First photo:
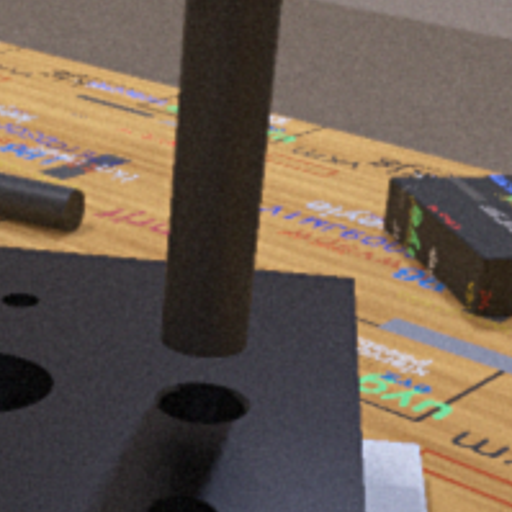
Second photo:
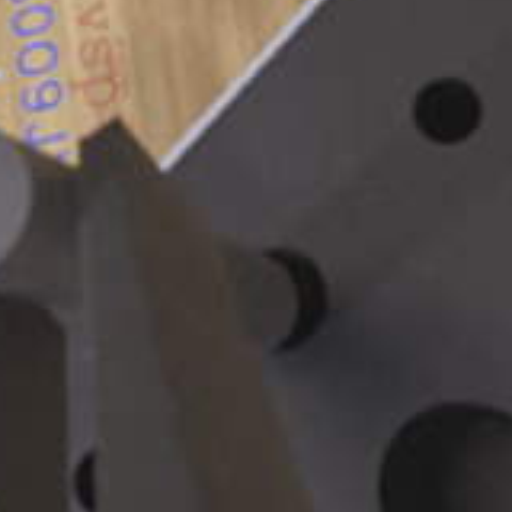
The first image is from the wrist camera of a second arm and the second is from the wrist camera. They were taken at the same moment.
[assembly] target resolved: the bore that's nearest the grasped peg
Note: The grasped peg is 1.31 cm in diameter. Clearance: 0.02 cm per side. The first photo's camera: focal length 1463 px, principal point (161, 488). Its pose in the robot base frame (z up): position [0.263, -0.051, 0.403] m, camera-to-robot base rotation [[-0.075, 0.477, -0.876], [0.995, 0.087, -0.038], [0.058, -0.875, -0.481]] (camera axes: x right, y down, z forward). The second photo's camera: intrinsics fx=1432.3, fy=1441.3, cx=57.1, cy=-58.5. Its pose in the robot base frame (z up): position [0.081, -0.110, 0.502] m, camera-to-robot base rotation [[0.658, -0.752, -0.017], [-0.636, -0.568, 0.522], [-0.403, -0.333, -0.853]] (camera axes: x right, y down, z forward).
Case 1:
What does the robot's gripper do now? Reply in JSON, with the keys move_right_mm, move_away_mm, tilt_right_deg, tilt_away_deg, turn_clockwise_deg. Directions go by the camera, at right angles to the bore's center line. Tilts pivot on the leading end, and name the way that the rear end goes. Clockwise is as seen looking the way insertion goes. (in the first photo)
{"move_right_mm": 0.5, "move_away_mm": -2.1, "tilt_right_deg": -1, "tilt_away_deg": -1, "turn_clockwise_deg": 0}
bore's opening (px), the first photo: (202, 402)
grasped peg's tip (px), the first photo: (203, 341)
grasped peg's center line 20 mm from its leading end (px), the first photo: (215, 212)
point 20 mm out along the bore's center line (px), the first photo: (212, 278)
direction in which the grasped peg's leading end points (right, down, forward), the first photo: [-0.07, 0.88, 0.47]
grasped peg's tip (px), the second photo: (248, 304)
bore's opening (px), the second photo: (274, 297)
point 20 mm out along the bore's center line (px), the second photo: (230, 277)
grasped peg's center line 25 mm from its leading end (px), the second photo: (181, 279)
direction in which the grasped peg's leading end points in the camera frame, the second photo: [0.42, 0.33, 0.85]
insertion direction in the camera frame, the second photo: [0.40, 0.33, 0.85]
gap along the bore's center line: 9.2 mm
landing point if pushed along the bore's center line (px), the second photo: (267, 312)
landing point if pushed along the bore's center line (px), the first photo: (199, 396)
